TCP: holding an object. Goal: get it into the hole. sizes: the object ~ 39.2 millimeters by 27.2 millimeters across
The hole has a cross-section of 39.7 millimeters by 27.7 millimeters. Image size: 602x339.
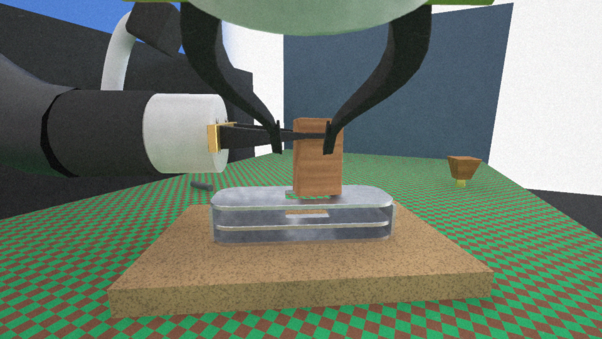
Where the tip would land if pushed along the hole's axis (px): (316, 194)

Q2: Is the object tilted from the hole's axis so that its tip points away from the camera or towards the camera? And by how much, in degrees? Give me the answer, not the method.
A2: 5 deg towards

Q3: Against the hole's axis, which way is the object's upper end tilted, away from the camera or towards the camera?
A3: Away

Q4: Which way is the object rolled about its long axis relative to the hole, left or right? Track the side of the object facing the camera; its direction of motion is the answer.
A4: Right
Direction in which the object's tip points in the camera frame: [-0.01, 0.99, 0.12]
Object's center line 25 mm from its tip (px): (316, 164)

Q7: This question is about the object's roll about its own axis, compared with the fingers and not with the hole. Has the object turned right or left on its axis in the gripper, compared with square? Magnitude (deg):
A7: 8 deg right

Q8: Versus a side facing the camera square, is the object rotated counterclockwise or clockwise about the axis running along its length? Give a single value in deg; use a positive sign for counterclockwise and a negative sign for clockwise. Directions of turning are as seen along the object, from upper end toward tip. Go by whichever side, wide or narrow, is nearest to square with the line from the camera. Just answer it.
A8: 17
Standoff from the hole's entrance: 1.5 mm
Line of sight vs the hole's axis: 73 deg
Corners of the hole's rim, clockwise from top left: (284, 190), (326, 189), (332, 198), (285, 199)
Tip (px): (316, 192)

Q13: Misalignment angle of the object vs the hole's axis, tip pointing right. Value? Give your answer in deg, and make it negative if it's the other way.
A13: 0
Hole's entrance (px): (307, 194)
